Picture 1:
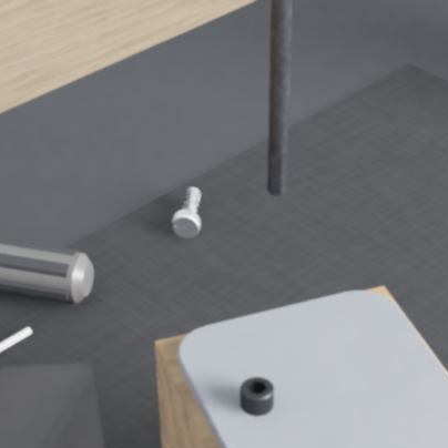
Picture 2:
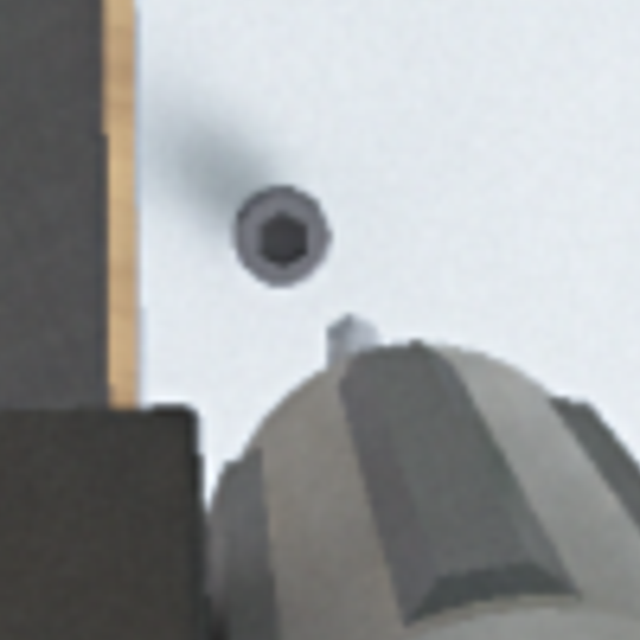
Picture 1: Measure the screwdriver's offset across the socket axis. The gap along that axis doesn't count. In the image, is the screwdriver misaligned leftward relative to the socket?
No
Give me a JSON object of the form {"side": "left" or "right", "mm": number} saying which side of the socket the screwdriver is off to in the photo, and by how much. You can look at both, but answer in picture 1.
{"side": "right", "mm": 3}
